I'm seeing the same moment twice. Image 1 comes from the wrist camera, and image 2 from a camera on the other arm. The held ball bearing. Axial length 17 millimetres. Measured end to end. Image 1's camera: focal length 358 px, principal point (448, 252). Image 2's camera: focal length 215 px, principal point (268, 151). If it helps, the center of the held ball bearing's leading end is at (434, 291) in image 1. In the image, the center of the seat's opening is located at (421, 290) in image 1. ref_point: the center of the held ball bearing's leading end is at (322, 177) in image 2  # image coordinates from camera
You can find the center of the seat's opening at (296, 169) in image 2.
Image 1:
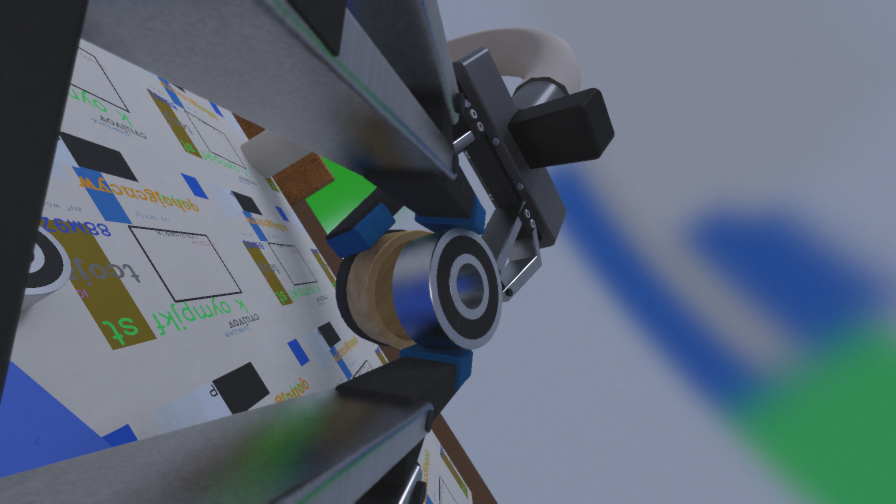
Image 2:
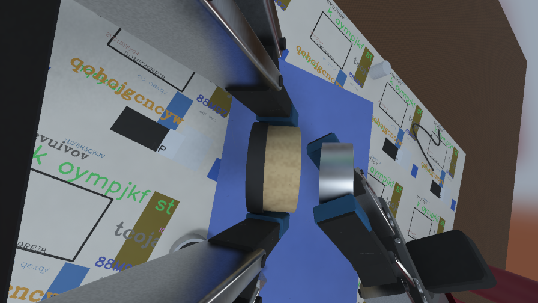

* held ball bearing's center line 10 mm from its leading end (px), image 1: (455, 288)
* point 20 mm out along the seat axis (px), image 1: (451, 293)
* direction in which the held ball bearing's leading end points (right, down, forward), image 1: [-0.77, 0.18, 0.61]
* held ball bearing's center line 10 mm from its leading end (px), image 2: (339, 178)
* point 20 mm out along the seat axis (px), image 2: (329, 171)
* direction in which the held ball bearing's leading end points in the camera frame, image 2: [-0.95, -0.02, 0.31]
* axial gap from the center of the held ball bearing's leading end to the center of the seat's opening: 17 mm
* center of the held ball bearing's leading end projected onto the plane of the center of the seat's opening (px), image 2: (295, 175)
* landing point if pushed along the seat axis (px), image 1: (410, 288)

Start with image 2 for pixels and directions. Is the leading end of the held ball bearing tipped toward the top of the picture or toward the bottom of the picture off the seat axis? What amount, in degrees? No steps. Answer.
1° down

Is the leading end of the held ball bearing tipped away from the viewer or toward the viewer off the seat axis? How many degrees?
16° away

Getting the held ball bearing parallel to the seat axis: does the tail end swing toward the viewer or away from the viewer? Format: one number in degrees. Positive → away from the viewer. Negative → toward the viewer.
16

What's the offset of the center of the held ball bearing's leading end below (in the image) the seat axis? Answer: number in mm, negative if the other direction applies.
4

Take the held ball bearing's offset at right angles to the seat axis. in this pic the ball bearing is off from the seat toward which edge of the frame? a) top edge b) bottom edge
b

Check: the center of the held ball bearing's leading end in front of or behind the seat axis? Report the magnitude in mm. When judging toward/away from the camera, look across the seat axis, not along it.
3 mm behind
